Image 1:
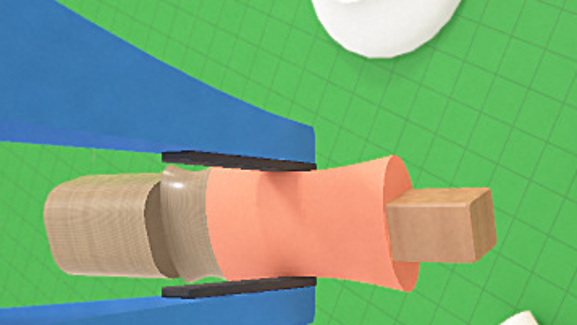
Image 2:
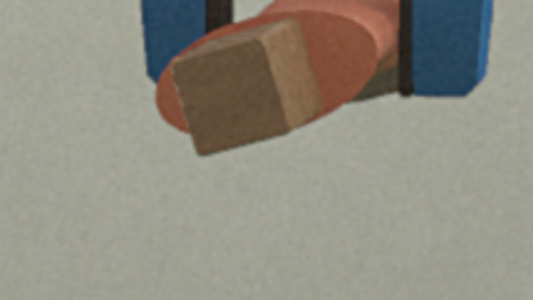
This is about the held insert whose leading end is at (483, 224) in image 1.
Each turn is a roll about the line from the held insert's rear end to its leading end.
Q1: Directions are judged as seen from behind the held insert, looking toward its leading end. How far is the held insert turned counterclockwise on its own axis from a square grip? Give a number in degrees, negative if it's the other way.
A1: -17.1
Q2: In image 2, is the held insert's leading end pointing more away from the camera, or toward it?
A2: Toward
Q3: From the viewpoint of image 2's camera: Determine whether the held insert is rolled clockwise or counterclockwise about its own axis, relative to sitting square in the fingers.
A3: Counterclockwise
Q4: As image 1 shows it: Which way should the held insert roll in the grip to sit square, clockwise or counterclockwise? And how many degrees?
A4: Clockwise, 17.1°
